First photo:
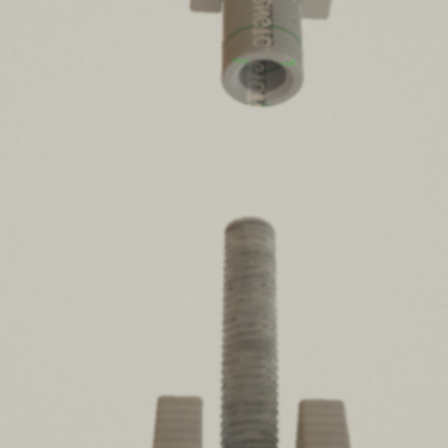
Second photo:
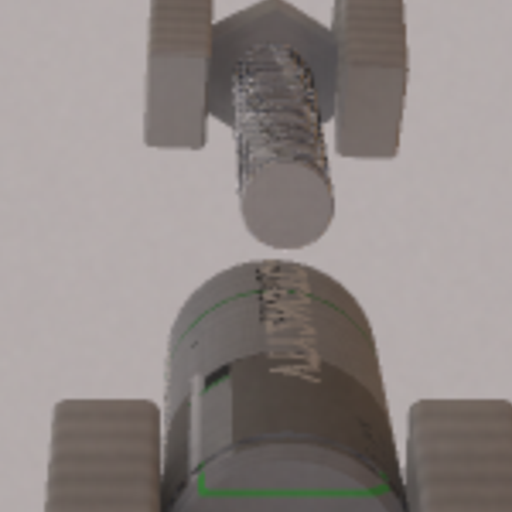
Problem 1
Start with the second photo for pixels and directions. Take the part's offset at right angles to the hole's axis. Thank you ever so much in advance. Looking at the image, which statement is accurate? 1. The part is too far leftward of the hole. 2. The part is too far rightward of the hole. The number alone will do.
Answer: 2

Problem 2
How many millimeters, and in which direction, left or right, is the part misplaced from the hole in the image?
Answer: 2.8 mm, right

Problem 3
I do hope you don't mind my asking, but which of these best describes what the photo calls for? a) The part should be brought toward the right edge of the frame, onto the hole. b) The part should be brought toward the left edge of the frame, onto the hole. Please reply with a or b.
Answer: b
